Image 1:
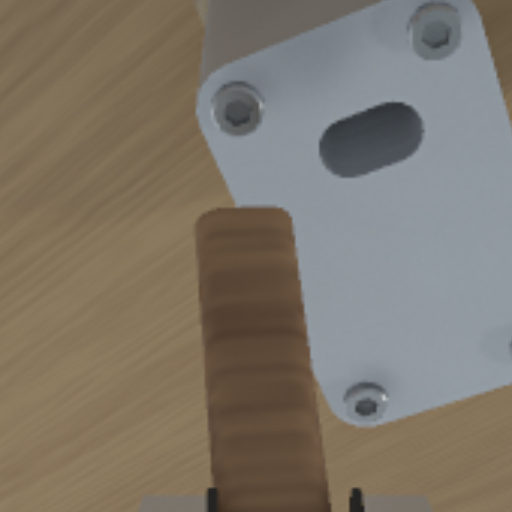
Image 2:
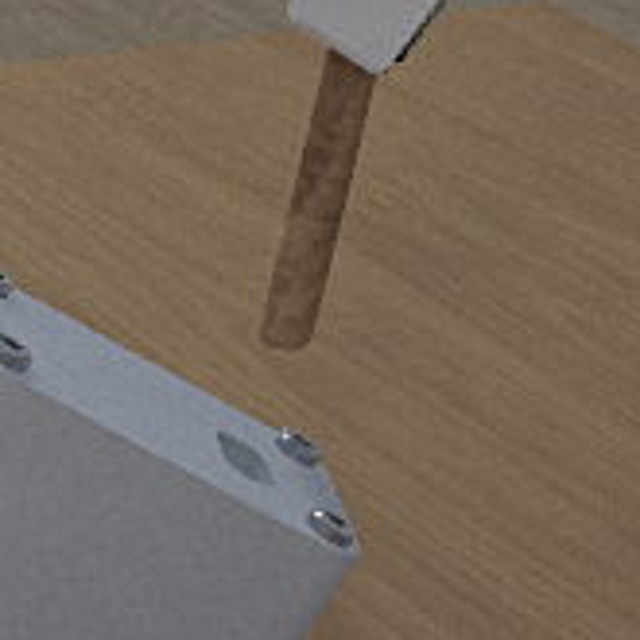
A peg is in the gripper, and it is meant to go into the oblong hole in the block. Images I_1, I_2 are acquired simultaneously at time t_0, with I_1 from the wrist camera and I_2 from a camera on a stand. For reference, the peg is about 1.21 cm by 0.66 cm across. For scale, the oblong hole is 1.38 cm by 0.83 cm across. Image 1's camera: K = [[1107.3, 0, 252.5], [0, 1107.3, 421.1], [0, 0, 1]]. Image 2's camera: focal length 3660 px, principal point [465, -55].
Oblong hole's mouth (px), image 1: [370, 140]
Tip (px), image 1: [243, 224]
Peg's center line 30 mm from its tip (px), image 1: [264, 430]
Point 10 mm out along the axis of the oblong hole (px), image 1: [377, 174]
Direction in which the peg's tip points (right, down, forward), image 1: [-0.08, -0.84, 0.54]
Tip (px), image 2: [285, 338]
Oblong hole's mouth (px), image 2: [246, 459]
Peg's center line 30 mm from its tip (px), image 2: [335, 129]
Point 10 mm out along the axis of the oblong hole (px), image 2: [287, 398]
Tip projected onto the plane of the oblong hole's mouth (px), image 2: [234, 413]
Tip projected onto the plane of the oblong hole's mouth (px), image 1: [244, 178]
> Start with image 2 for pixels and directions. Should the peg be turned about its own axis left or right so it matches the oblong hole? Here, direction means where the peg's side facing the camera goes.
Right
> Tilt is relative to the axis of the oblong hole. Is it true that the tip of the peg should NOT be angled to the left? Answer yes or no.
no
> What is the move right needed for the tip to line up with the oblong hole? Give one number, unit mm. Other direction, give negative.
4.7
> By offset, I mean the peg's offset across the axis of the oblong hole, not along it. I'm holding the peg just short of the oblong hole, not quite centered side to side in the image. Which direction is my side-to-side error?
Leftward.
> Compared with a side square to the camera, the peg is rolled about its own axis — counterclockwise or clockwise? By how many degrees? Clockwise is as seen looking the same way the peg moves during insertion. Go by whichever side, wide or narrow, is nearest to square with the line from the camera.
Clockwise, 8 degrees
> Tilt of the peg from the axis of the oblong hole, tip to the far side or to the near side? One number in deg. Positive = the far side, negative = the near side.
4
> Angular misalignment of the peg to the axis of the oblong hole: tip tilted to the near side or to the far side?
Far side
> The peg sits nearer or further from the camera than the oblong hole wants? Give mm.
Further, 16.5 mm.
